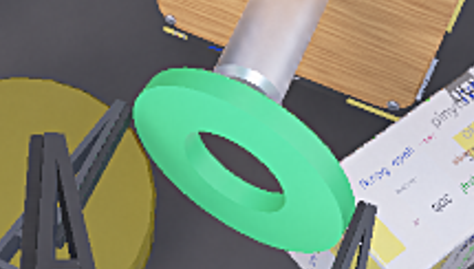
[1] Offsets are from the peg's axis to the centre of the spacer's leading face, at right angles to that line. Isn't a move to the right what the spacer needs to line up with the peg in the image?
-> No
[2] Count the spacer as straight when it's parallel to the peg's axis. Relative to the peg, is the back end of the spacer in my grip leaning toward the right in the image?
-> No
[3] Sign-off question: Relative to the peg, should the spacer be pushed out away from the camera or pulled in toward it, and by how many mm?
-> Out away from the camera, 15.5 mm
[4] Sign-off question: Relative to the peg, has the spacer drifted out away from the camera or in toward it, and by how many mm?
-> In toward the camera, 15.5 mm
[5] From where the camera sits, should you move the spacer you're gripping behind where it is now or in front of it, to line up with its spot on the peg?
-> Behind
